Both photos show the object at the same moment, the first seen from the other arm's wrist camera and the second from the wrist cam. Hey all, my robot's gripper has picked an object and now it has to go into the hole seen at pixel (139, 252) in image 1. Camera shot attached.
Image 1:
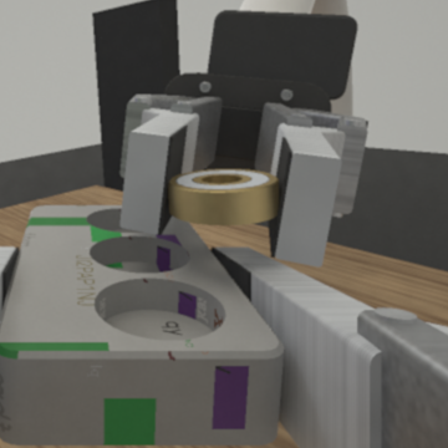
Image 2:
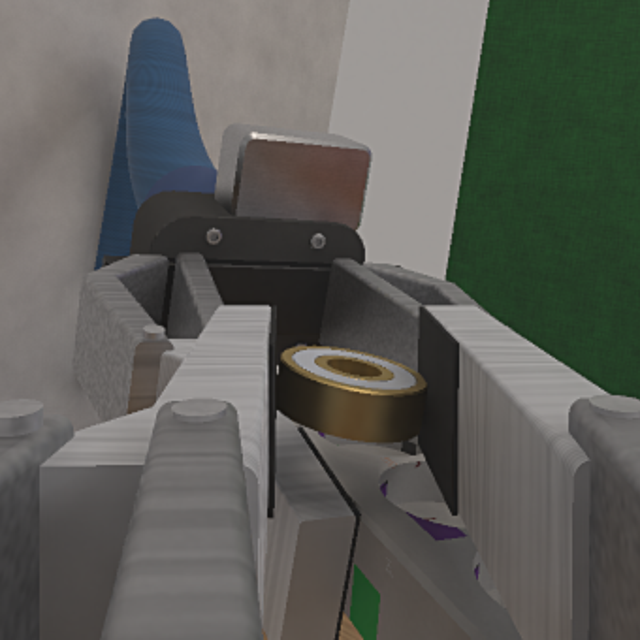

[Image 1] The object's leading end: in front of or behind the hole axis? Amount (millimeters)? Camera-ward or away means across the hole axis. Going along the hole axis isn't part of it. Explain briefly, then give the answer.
Image 1: leading end at (222, 210), hole at (139, 252)
Image 2: leading end at (346, 412), hole at (452, 491)
Let g be the gap along the axis, d the offset away from image 1's camera, and s the offset to the right in image 1
s ≈ 18.7 mm
In image 1 it looks 10.5 mm out along the axis: 0.93 g + 0.36 d - 0.03 s = 10.5
In image 2 it looks 8.6 mm out along the axis: 0.92 g - 0.35 d - 0.15 s = 8.6
Solving: g = 12.1 mm, d = -0.7 mm
=> In front, 0.7 mm
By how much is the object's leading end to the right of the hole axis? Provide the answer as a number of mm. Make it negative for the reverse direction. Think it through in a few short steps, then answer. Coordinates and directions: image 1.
Leading end at (222, 210), hole at (139, 252)
Gap along the axis ≈ 12.1 mm
Pushed straight in, it lands at (220, 260)
Its miss has a component of 81.2 px to the right
Scale that way ≈ 4.35 px/mm
Offset = 81.2 / 4.35 = 18.7 mm
=> 18.7
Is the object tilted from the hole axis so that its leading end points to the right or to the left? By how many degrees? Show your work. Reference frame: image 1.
Leading end at (222, 210)
10 mm back along its center line: (220, 166)
If it were straight, that would be at (225, 166)
The difference has a component of 4.1 px to the left
At about 4.67 px/mm, that's 4.1 / 4.67 = 0.9 mm
Its tail end leans asin(0.9 / 10) = 5° that way, so its leading end points to the right
=> Right, 5°
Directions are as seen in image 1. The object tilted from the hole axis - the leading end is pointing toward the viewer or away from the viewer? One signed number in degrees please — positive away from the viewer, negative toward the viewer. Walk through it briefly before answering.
Leading end at (222, 210)
10 mm back along its center line: (220, 166)
If it were straight, that would be at (225, 166)
The difference has a component of 0.1 px away from the viewer
At about 0.91 px/mm, that's 0.1 / 0.91 = 0.1 mm
Its tail end leans asin(0.1 / 10) = 1° that way, so its leading end points toward the viewer
=> -1
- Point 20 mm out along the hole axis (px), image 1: (141, 171)
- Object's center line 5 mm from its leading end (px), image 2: (351, 381)
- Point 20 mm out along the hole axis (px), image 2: (464, 368)
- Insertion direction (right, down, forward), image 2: [-0.09, 1.00, 0.00]
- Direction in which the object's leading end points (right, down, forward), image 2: [-0.18, 0.98, -0.01]
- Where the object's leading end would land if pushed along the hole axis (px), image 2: (339, 488)
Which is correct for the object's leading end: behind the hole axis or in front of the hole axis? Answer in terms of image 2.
In front
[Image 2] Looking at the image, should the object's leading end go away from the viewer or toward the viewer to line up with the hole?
Away
